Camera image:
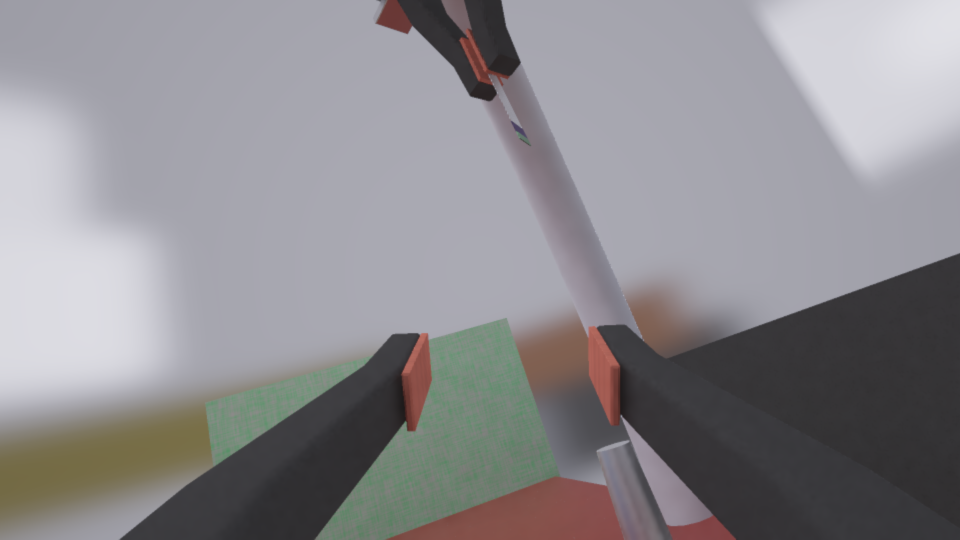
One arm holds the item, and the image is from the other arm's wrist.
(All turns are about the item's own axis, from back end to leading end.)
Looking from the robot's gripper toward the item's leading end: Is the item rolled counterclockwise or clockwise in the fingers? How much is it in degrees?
counterclockwise, 18 deg

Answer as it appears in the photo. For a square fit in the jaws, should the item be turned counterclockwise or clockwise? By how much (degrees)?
counterclockwise, 18 deg
